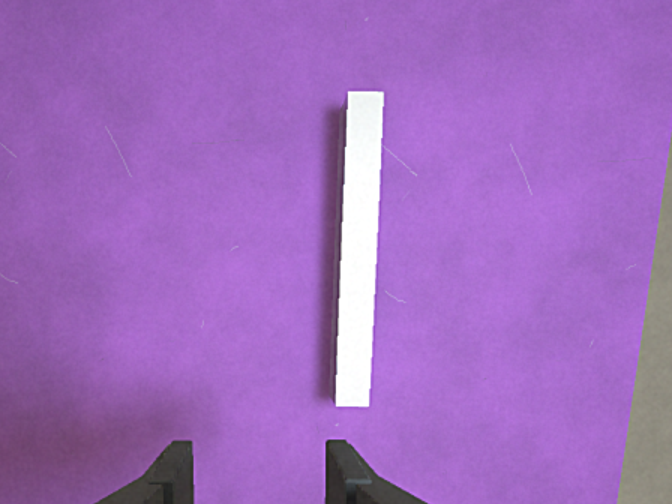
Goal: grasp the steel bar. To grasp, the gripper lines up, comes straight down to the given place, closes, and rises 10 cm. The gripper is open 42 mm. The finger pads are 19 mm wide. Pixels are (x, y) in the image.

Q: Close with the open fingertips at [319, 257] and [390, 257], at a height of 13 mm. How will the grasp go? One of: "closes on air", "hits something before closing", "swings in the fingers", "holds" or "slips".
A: holds
